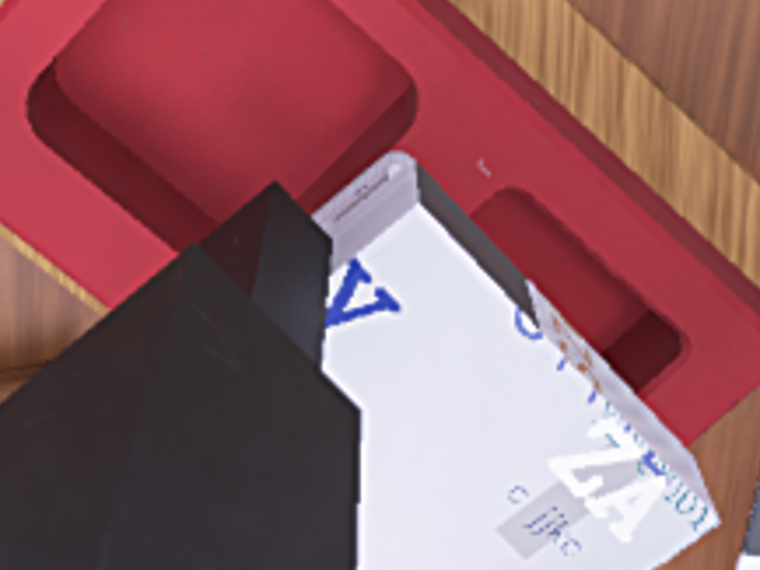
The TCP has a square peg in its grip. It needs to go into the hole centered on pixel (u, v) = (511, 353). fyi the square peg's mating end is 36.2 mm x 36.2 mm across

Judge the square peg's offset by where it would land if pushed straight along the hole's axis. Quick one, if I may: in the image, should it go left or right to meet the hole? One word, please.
right

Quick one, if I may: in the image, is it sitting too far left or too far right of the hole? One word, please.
left

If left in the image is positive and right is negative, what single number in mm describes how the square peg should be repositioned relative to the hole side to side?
-17 mm

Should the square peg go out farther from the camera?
Yes

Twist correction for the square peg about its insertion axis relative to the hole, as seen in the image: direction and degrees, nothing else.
counterclockwise 5.5°

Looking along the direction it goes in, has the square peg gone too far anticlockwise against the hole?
No
